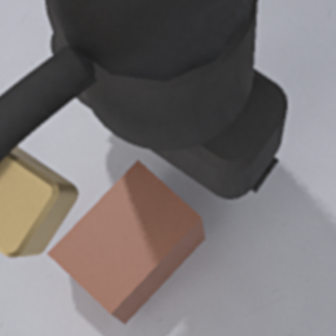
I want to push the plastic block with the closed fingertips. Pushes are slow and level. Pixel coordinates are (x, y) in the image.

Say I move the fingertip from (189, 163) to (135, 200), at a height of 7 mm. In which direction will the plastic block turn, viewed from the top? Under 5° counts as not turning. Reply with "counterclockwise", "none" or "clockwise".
counterclockwise
